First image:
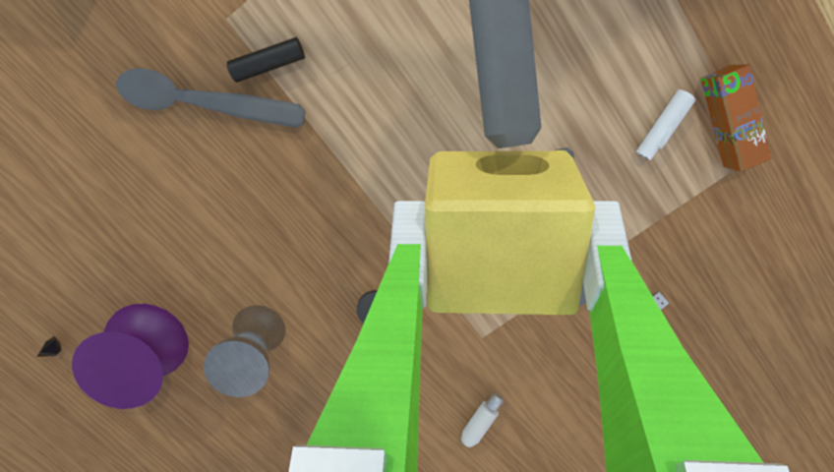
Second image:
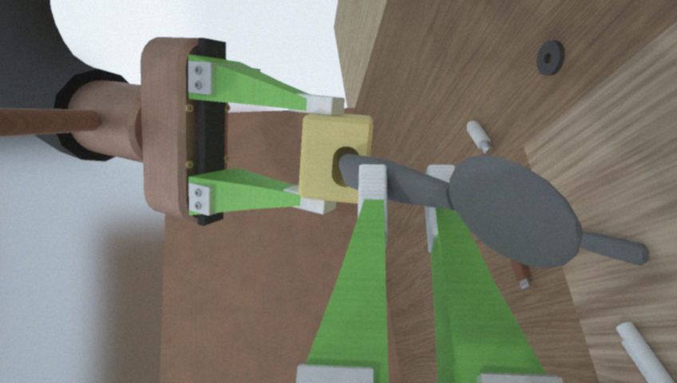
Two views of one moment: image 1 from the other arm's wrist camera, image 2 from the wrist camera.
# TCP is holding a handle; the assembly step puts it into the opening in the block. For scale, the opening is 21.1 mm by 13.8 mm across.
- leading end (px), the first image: [514, 146]
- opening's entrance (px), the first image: [512, 164]
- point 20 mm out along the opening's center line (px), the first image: [516, 96]
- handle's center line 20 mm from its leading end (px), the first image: [506, 74]
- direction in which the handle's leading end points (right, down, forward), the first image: [0.14, 0.98, 0.16]
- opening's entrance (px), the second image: [345, 166]
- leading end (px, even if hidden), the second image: [348, 170]
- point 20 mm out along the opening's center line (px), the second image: [343, 175]
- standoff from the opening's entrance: 5.1 mm
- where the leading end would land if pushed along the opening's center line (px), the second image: [348, 168]
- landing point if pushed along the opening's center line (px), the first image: [513, 162]

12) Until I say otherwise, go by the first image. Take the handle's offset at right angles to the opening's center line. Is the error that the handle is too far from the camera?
Yes

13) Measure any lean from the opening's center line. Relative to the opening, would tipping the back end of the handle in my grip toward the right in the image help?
Yes

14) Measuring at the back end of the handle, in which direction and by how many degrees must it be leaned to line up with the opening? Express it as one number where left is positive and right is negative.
-10.0°

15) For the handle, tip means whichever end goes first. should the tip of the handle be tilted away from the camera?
yes

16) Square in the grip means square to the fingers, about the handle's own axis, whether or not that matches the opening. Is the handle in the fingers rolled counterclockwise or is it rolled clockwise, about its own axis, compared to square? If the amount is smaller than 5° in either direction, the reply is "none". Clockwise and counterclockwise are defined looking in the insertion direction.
counterclockwise

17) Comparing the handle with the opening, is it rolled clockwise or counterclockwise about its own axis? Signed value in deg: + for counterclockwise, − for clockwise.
+24.2

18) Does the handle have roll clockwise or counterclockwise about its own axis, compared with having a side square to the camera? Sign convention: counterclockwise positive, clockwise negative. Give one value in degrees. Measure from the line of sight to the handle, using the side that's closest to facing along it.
+29.0

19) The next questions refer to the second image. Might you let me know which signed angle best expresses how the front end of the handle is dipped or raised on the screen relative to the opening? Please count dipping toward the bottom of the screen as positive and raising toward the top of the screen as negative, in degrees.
+5.7°

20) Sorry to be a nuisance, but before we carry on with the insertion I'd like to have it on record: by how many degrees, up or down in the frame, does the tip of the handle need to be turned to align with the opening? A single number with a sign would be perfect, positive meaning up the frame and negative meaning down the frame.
+5.7°
